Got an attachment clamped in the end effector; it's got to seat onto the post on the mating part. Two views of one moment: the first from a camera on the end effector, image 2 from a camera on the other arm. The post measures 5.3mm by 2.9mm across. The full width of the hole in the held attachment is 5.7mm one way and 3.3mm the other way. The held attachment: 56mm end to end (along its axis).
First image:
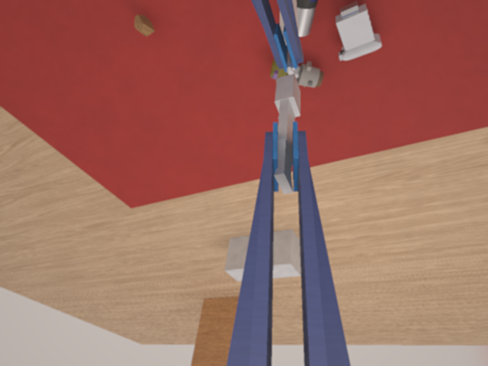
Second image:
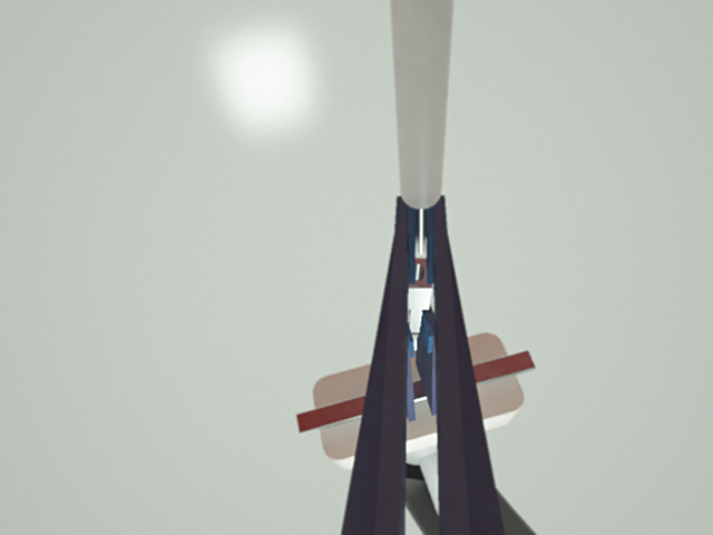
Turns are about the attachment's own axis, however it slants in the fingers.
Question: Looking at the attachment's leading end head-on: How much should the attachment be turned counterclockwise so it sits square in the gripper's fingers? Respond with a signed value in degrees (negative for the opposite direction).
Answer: 16
